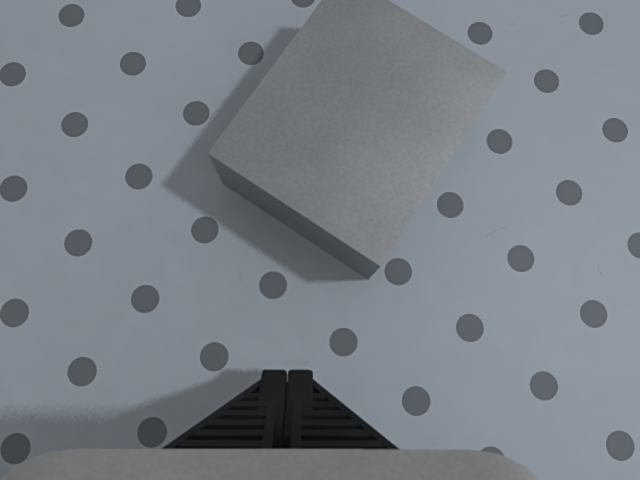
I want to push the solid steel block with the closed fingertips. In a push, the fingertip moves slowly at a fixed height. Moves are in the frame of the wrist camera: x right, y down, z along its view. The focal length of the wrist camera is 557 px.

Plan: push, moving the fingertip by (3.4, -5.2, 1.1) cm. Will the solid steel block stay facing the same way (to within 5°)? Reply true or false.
false

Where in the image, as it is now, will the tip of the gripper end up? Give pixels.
(424, 167)

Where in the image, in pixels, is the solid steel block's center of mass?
(355, 131)
